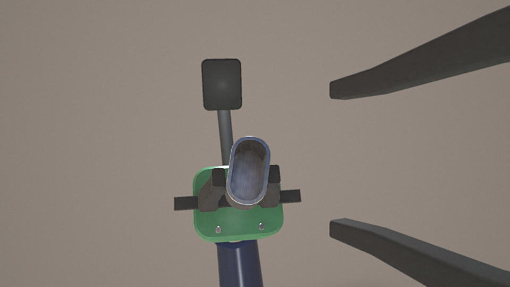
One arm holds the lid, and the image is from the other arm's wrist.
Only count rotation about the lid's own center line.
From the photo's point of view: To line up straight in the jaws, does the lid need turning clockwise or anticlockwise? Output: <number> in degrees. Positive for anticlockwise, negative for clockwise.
+11

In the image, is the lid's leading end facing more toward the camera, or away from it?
toward

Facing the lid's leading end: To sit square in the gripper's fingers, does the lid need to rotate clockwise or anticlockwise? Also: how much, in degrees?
anticlockwise, 11°

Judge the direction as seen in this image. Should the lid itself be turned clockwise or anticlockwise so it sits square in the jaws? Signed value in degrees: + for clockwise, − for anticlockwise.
-11
